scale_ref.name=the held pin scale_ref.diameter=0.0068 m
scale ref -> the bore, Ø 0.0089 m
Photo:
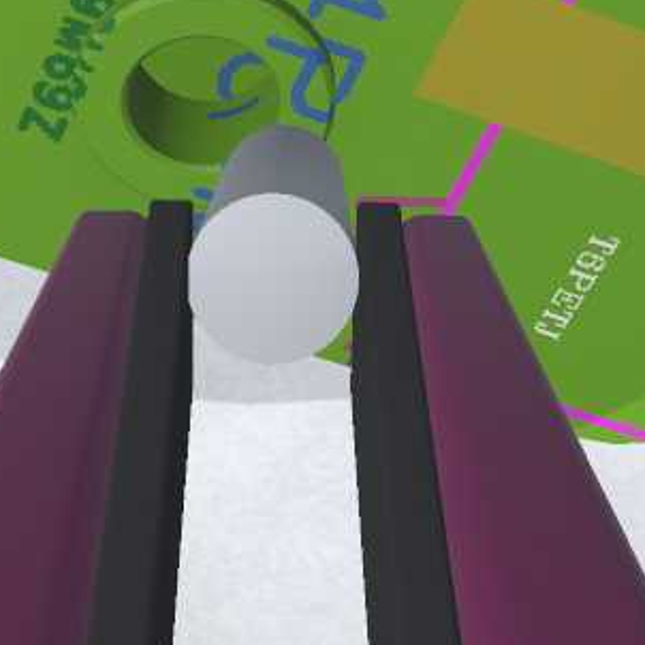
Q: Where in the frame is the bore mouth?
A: (203, 105)

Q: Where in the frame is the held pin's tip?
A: (283, 185)

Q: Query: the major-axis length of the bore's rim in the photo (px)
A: 155 px

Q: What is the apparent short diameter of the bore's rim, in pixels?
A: 128 px

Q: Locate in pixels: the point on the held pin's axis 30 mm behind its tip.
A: (273, 271)

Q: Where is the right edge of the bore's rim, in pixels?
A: (280, 108)

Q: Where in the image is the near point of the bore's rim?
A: (204, 40)

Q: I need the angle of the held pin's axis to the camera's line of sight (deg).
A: 6.7°

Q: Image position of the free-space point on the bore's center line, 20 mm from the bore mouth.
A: (189, 334)

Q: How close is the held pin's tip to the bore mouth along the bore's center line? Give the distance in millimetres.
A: 4.8 mm

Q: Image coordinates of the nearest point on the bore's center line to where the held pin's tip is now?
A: (200, 154)

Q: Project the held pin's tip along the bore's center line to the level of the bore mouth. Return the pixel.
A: (283, 136)

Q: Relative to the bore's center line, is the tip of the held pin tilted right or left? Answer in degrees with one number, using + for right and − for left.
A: 1.8

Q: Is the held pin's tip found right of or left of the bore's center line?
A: right

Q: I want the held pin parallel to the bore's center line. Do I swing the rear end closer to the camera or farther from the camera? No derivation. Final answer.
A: farther

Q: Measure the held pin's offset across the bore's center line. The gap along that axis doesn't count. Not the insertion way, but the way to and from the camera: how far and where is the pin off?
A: 1.9 mm too far from the camera

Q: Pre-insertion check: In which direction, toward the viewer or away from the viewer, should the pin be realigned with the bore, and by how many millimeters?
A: Toward the viewer, 1.9 mm
